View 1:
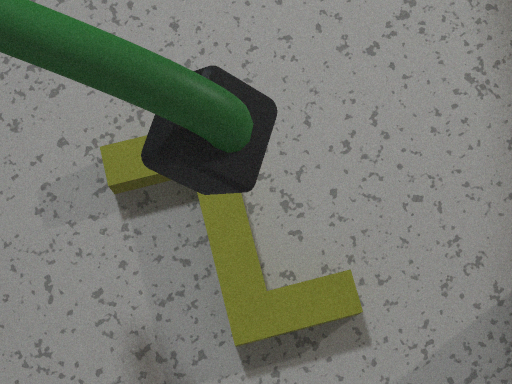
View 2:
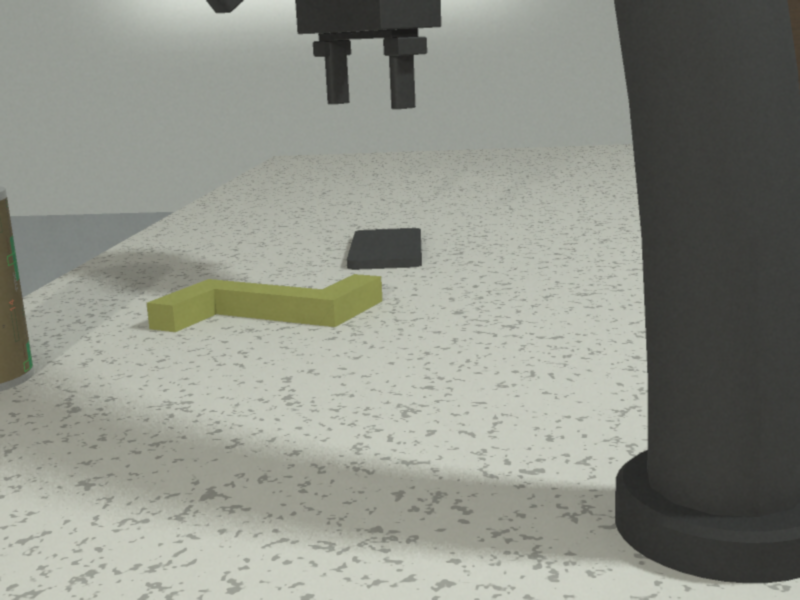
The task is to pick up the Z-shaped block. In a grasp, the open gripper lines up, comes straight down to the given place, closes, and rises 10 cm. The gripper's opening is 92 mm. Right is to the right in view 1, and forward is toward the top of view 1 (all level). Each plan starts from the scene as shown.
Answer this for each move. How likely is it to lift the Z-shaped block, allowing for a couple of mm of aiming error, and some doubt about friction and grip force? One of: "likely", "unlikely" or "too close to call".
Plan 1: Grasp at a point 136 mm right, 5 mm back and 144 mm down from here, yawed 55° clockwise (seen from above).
likely
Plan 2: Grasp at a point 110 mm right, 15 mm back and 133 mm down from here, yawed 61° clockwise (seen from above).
likely
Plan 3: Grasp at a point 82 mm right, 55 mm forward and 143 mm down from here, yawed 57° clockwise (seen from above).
unlikely
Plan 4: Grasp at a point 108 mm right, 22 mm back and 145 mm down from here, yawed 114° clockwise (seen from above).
unlikely
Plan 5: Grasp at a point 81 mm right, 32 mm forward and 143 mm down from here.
likely
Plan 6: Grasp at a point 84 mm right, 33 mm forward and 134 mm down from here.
likely
